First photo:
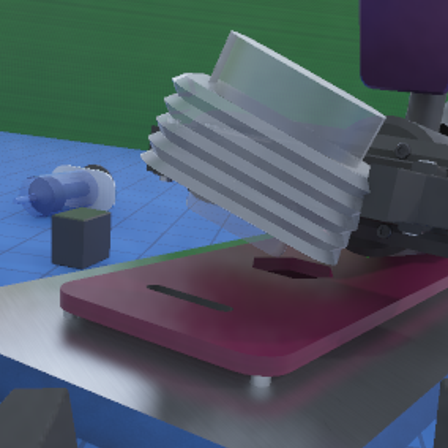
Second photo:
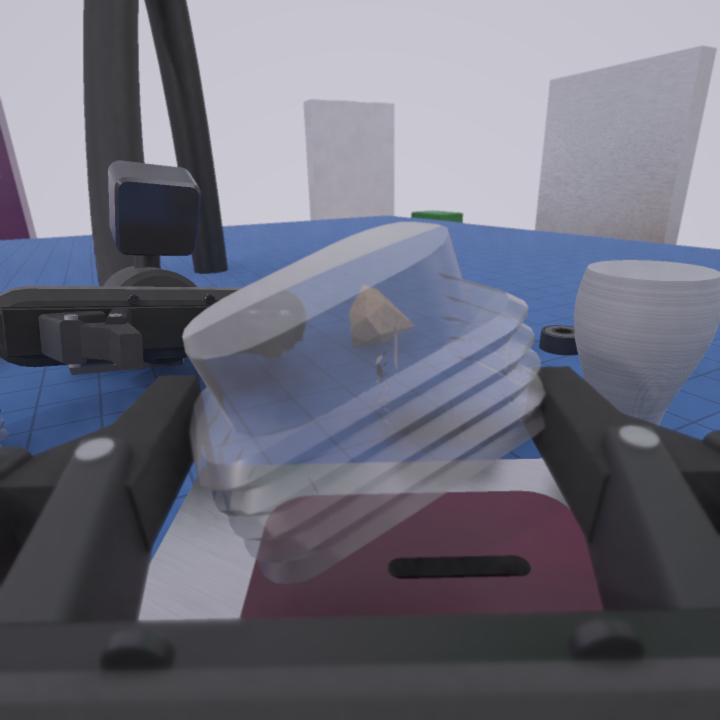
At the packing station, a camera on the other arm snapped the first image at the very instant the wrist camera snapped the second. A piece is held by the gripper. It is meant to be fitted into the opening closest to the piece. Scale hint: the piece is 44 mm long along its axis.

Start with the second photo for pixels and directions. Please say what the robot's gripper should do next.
Tilt the piece's rear end 18 degrees right and 10 degrees to the far side, pivoting on its lower end. Turn it 22 degrees clockwise, as seen from its rear end. Shift the piece 13 mm right and 2 mm to the far side. Then slide it straight in.
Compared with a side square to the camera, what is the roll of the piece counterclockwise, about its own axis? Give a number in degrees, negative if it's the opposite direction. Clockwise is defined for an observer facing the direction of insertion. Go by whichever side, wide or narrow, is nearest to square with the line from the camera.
11
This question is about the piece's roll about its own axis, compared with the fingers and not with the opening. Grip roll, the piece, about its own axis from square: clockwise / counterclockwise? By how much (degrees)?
Counterclockwise, 23 degrees
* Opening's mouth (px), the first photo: [188, 297]
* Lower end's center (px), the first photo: [232, 230]
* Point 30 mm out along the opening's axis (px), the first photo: [197, 194]
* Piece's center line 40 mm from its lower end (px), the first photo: [302, 92]
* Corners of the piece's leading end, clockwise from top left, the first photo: [185, 206], [190, 203], [279, 253], [276, 258]
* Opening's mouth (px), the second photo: [458, 566]
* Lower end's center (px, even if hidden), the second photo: [400, 481]
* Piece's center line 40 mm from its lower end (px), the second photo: [321, 304]
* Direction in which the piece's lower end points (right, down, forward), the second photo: [0.35, 0.82, 0.44]
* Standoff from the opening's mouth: 22 mm
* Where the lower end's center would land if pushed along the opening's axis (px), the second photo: [400, 569]
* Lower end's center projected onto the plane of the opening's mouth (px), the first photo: [224, 308]
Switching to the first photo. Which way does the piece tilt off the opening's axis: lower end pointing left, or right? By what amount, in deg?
Left, 20 degrees
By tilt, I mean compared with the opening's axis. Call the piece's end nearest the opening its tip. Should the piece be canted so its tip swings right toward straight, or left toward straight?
Right
